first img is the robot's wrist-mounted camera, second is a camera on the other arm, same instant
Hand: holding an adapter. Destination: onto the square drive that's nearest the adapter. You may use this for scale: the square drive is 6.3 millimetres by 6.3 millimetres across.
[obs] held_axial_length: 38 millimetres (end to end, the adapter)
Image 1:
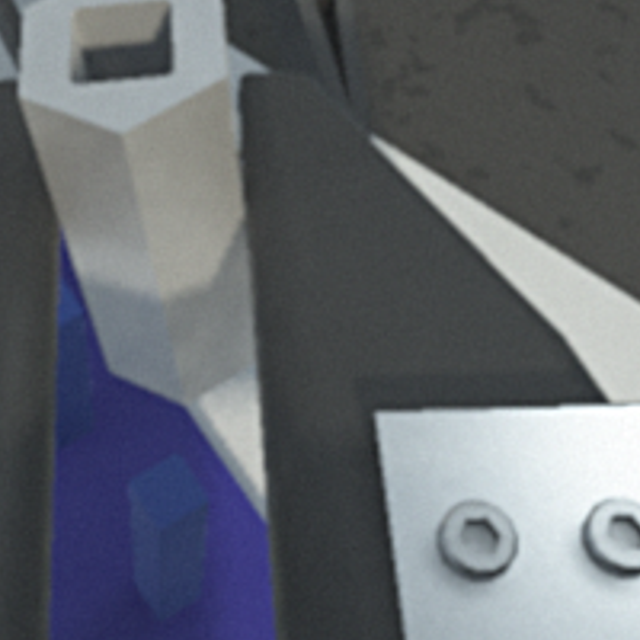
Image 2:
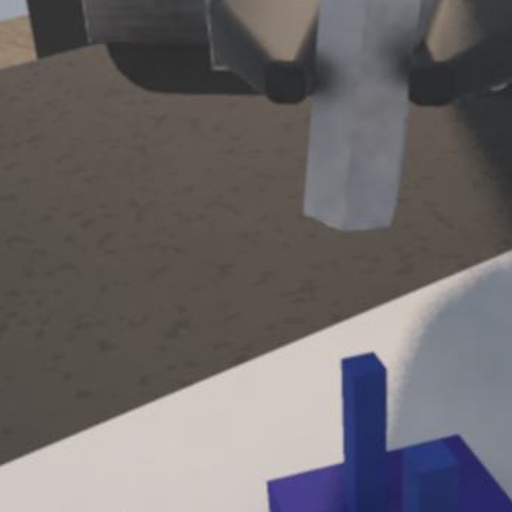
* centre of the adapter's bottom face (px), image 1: x=183, y=328
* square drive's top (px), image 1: x=168, y=490
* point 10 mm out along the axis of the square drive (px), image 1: x=169, y=452
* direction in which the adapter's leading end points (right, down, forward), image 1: [0.12, 0.59, 0.80]
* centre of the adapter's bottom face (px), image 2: x=350, y=210
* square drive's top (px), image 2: x=363, y=364
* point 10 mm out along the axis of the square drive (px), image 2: x=363, y=314
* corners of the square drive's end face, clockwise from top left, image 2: x=339, y=358, x=373, y=351, x=388, y=369, x=353, y=377
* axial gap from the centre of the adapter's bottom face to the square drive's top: 30.1 mm
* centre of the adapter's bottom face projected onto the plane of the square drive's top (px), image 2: x=353, y=373
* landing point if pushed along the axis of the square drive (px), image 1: x=180, y=463
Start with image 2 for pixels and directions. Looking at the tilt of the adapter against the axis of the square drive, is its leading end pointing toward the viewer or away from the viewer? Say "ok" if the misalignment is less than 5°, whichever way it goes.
ok
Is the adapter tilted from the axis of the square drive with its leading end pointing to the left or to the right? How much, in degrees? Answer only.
left, 7°
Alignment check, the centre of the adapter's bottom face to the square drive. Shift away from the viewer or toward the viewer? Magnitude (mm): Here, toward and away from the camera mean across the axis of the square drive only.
away, 2.8 mm
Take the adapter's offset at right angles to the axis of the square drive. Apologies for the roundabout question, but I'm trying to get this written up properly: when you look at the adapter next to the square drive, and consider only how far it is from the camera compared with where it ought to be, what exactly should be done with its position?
Move it farther from the camera
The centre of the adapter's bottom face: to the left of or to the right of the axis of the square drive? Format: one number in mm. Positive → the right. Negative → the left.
-1.8
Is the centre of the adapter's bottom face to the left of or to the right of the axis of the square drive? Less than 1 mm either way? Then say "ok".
left
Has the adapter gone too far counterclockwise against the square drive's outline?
No
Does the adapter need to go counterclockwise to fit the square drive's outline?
Yes
